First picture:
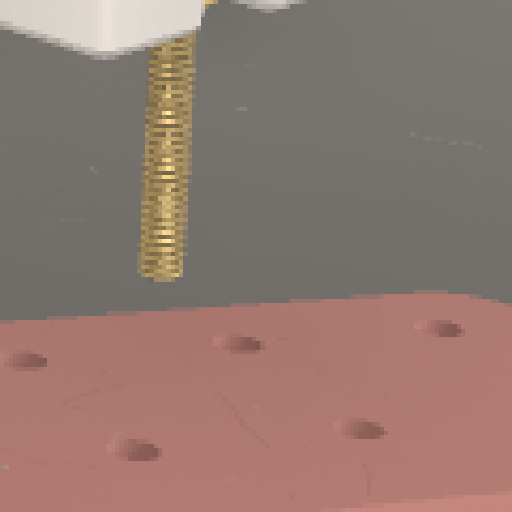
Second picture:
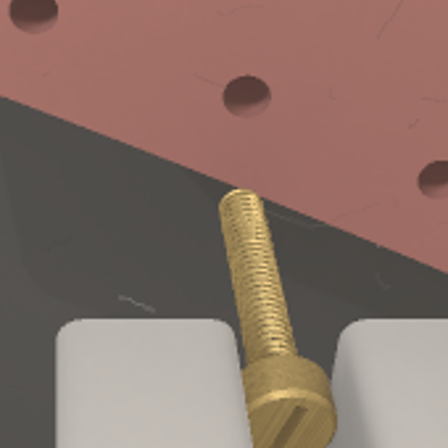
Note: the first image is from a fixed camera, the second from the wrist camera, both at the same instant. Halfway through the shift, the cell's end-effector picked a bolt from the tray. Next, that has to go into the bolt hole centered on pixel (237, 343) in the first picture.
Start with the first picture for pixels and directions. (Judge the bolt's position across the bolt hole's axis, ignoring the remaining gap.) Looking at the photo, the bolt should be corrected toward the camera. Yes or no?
Yes
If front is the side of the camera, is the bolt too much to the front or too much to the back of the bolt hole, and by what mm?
Too much to the back, 5.6 mm.
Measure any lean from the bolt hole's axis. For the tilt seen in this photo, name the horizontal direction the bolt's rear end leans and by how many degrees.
Left, 3°
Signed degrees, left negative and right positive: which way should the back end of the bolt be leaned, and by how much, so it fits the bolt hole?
+3°
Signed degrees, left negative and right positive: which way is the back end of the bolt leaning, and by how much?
-3°
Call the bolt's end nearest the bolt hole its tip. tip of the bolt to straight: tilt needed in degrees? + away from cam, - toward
-4°
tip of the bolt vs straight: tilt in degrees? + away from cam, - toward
+4°
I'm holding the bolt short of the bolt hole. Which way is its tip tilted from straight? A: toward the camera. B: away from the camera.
B
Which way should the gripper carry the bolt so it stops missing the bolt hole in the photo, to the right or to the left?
It should carry it to the right.
